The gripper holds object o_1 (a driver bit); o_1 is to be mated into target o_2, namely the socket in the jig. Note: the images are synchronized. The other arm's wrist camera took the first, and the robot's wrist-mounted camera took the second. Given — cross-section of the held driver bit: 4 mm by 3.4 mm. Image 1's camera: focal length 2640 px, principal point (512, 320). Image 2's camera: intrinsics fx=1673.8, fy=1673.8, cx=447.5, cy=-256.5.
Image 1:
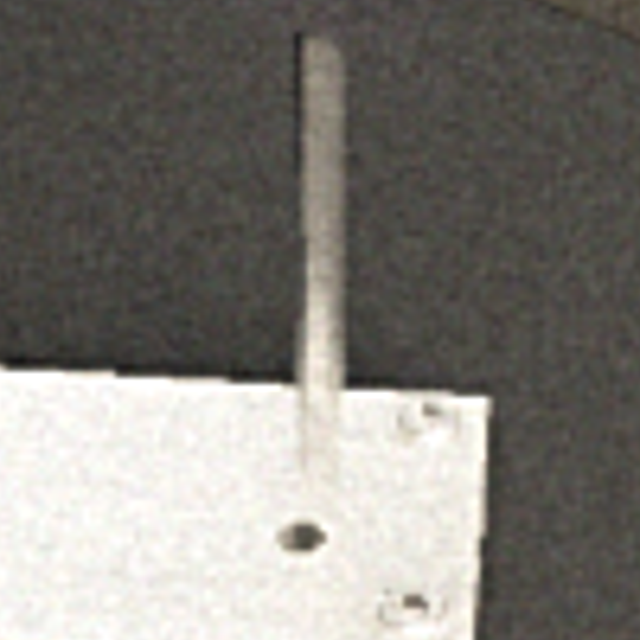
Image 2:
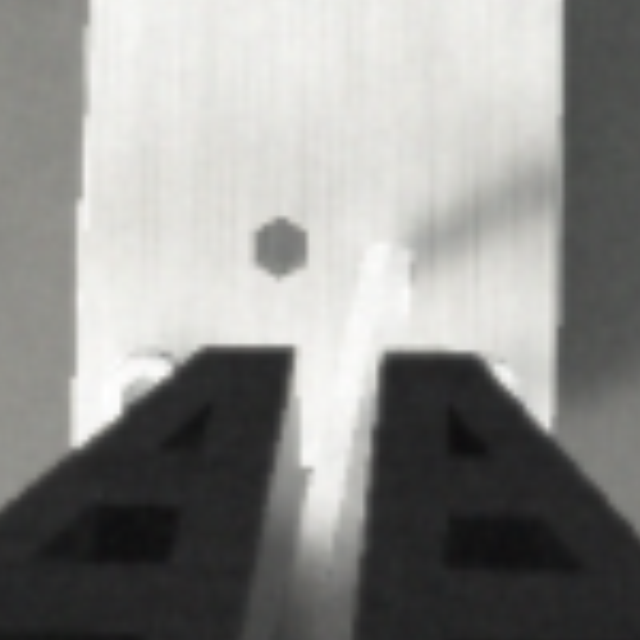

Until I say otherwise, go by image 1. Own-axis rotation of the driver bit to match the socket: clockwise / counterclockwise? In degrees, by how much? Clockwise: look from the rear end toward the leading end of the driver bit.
Can't tell exactly from this view: somewhere between 24° clockwise and 5° counterclockwise. A closer look or another angle would help.
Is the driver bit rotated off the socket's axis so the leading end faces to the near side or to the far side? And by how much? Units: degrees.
0°
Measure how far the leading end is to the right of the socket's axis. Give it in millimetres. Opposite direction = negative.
2
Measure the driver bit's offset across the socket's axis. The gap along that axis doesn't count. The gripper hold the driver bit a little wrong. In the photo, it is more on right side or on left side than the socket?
Right side
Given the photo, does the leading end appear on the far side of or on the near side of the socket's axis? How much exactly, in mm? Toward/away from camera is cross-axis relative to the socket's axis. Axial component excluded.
8 mm to the far side
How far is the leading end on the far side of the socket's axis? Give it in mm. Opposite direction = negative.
8
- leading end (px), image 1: (320, 474)
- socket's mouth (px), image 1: (300, 537)
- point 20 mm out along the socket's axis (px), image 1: (298, 368)
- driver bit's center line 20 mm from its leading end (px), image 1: (319, 307)
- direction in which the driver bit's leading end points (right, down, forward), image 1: [-0.04, 0.77, 0.64]
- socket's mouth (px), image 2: (280, 248)
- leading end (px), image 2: (389, 264)
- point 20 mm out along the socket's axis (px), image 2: (246, 319)
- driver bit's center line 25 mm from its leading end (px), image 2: (371, 362)
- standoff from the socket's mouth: 0 mm
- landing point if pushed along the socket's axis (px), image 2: (389, 263)
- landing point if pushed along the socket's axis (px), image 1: (320, 476)
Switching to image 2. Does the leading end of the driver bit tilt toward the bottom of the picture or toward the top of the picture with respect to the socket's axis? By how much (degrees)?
0°
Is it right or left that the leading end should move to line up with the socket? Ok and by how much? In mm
8 mm left
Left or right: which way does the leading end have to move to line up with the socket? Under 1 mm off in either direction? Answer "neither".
left
